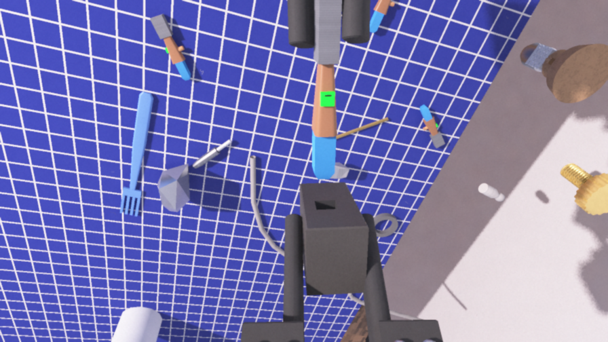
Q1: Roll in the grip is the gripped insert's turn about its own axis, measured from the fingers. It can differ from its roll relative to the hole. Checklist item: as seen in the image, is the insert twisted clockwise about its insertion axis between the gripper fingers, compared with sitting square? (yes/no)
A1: No

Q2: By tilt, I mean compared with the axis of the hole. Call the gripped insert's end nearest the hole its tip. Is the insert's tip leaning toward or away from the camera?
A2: It's leaning away from the camera.

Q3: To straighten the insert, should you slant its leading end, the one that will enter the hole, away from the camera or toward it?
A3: toward

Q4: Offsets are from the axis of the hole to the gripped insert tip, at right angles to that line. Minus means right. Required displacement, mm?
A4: -1 mm

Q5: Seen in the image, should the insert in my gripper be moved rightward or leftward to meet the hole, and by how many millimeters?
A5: Rightward, 1 mm

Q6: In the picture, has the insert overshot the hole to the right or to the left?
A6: It has overshot to the left.
